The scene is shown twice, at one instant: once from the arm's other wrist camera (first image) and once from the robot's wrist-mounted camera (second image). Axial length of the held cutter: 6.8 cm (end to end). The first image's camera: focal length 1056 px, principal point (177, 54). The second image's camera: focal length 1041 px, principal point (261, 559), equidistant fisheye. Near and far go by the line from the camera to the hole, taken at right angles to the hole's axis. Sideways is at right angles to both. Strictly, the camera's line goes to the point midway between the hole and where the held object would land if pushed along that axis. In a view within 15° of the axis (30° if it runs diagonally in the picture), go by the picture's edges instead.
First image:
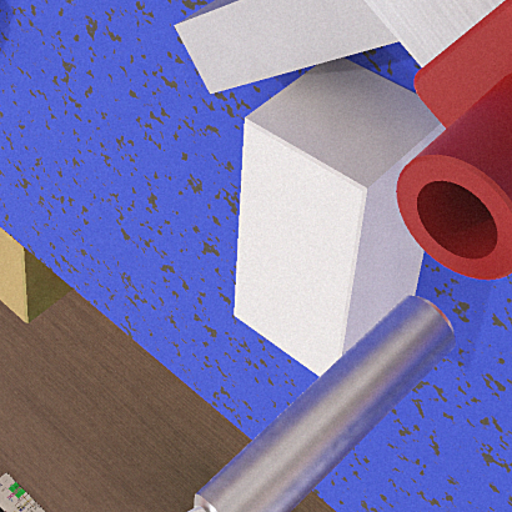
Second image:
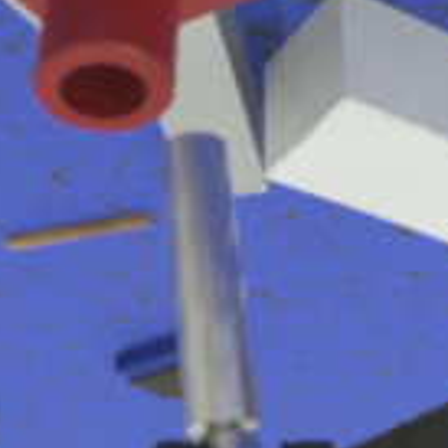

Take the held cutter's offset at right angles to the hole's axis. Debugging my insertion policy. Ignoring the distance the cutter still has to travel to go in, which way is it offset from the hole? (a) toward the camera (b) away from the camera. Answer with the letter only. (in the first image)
b
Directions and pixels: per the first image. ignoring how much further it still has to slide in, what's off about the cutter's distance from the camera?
it's too far
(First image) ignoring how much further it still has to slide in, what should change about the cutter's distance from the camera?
make it closer
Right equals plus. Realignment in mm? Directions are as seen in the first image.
-4.9 mm
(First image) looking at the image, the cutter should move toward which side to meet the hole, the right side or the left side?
the left side
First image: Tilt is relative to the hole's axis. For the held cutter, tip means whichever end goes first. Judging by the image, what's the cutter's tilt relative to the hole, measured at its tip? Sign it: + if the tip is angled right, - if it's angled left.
2°
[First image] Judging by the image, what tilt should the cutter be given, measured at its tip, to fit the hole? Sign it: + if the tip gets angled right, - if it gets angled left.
-2°
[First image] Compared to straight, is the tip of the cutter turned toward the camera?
Yes
